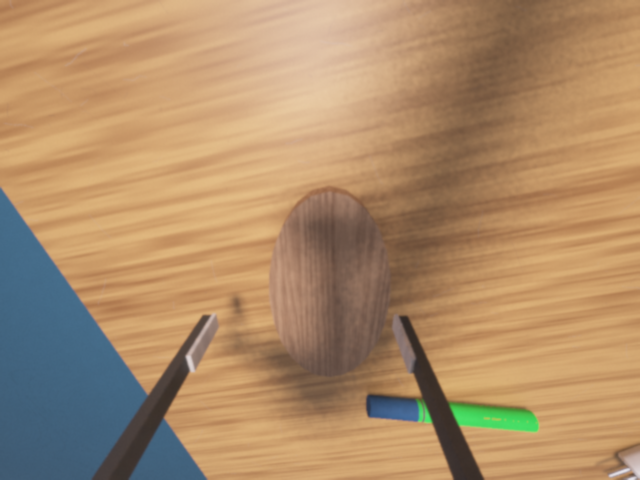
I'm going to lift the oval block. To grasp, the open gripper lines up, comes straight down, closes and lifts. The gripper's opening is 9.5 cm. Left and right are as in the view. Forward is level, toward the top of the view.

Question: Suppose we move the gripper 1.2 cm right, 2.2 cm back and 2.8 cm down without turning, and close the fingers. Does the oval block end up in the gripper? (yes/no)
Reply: yes

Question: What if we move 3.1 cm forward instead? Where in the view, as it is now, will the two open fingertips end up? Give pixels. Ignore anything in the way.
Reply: (208, 270) and (400, 271)

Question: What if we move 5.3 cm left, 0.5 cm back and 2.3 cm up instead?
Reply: (87, 361) and (289, 363)

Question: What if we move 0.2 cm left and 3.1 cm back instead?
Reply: (223, 361) and (383, 362)

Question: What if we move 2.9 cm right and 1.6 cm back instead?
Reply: (272, 342) and (440, 343)
